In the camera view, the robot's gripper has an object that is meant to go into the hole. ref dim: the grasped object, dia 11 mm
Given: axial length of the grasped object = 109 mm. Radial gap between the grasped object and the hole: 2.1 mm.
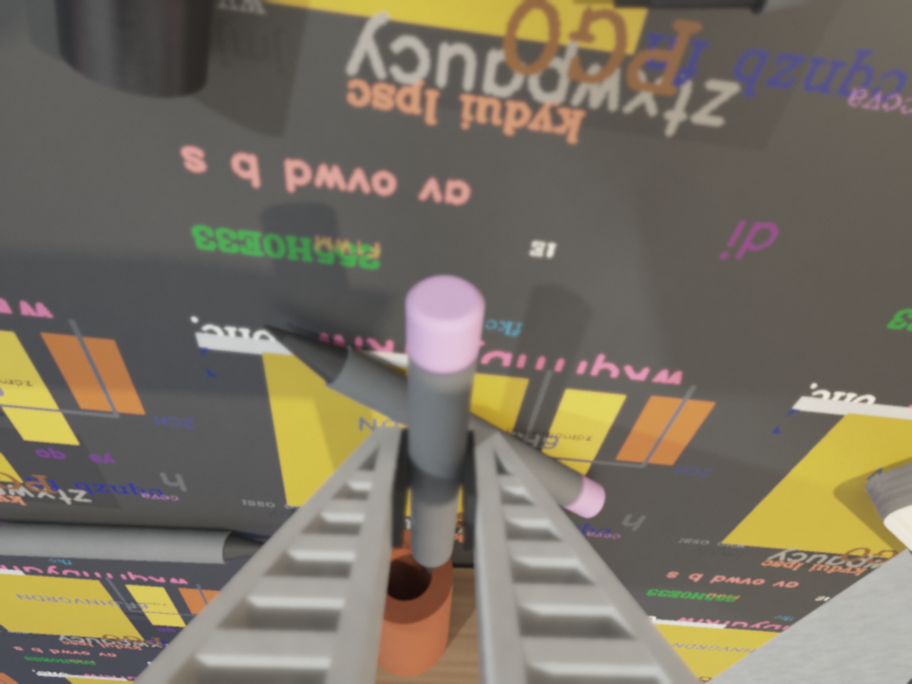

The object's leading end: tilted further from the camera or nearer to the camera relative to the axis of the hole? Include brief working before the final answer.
Leading end at [430, 571]
50 mm back along its center line: [434, 490]
If it were straight, that would be at [433, 475]
The difference has a component of 15.3 px nearer to the camera
At about 3.96 px/mm, that's 15.3 / 3.96 = 3.9 mm
Its back end leans asin(3.9 / 50) = 4° that way, so its leading end points further from the camera
Answer: further

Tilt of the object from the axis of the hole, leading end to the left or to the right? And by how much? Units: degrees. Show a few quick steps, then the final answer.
Leading end at [430, 571]
50 mm back along its center line: [434, 490]
If it were straight, that would be at [433, 475]
The difference has a component of 1.3 px to the right
At about 4.52 px/mm, that's 1.3 / 4.52 = 0.3 mm
Its back end leans asin(0.3 / 50) = 0° that way
Answer: 0°

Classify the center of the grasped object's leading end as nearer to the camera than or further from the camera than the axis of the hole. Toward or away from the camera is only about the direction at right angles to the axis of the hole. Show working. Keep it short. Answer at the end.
Leading end at [430, 571], hole at [406, 574]
Gap along the axis ≈ 3.2 mm
Pushed straight in, it lands at [430, 576]
Its miss has a component of 3.0 px nearer to the camera
Scale that way ≈ 3.43 px/mm
Offset = 3.0 / 3.43 = 0.9 mm
Answer: nearer
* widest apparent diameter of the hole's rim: 54 px
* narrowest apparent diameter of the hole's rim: 51 px
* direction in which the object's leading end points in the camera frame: [-0.05, 0.66, 0.75]
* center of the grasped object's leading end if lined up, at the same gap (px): [405, 569]
